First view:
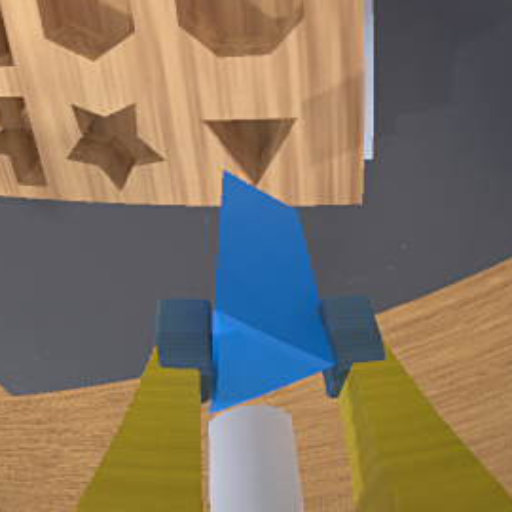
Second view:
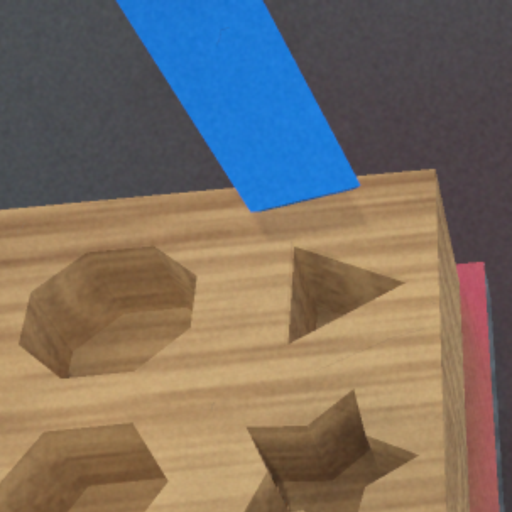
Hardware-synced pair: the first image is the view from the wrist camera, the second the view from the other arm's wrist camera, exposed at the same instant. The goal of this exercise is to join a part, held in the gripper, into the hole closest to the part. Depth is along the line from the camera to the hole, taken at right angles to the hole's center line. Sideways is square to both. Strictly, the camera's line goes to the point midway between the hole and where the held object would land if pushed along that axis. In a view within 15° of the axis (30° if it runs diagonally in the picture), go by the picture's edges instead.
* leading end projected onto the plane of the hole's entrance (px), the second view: (347, 282)
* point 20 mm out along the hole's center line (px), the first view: (245, 175)
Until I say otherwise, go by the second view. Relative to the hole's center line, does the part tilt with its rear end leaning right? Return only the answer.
no
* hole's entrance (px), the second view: (328, 288)
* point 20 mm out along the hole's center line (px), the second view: (306, 227)
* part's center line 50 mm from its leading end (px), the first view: (251, 297)
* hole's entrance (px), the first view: (252, 144)
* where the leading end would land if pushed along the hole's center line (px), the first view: (257, 155)
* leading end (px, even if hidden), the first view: (246, 208)
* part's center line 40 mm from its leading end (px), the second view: (216, 10)
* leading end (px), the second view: (314, 183)
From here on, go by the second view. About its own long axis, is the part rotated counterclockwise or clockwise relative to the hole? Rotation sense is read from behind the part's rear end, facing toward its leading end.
clockwise
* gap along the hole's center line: 31.1 mm
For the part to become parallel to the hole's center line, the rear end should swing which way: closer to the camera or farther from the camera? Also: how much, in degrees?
closer, 12 degrees
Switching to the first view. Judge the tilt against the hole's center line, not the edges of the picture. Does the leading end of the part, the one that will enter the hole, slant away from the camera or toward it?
away
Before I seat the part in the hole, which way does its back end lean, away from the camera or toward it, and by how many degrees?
Toward the camera, by 15 degrees.
